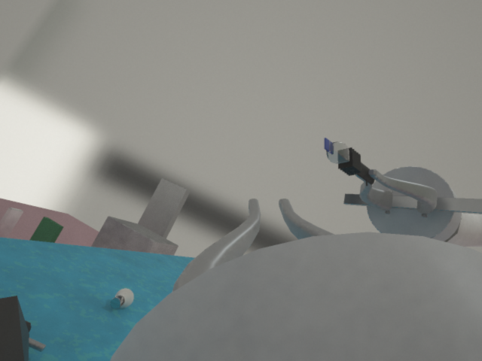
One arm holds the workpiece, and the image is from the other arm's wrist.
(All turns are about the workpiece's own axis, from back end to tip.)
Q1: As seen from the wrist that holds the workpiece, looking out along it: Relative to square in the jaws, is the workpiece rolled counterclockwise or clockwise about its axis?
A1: clockwise
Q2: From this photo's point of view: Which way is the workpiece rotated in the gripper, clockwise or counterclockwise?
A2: counterclockwise
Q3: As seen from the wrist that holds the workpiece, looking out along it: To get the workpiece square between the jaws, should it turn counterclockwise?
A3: yes
